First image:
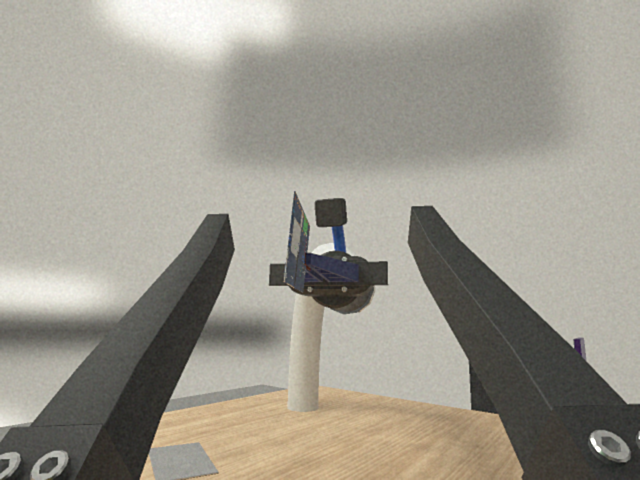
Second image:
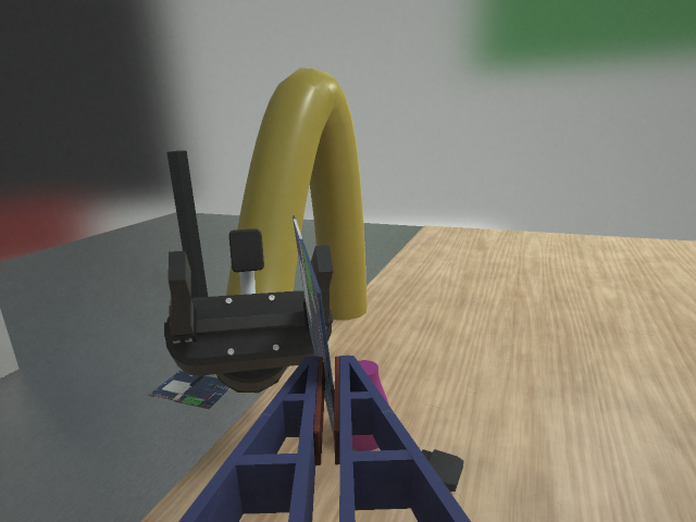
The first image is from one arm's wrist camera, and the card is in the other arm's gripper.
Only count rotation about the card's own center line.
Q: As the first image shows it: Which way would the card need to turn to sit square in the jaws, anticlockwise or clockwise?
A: anticlockwise
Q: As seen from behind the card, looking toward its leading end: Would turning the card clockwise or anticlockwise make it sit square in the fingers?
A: clockwise
